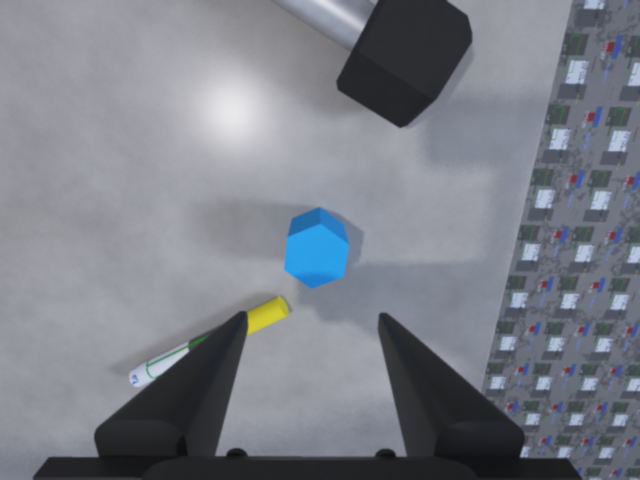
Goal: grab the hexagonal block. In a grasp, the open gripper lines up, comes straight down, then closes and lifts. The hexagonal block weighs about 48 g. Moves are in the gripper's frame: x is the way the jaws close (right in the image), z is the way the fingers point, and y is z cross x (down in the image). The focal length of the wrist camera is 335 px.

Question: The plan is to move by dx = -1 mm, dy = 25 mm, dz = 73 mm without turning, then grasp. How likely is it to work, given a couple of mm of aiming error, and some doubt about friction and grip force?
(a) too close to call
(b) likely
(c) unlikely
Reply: c

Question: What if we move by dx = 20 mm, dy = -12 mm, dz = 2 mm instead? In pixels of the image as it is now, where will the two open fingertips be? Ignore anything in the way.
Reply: [290, 295] and [421, 297]

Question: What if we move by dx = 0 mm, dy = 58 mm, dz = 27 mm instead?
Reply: [261, 378] and [363, 379]

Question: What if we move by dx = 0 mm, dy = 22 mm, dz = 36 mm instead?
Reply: [261, 318] and [364, 319]

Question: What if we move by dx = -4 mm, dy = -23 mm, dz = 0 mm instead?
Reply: [237, 275] and [374, 276]

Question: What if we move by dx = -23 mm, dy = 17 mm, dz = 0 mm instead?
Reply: [202, 350] and [328, 351]

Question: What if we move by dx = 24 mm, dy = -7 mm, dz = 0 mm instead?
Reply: [298, 307] and [430, 308]
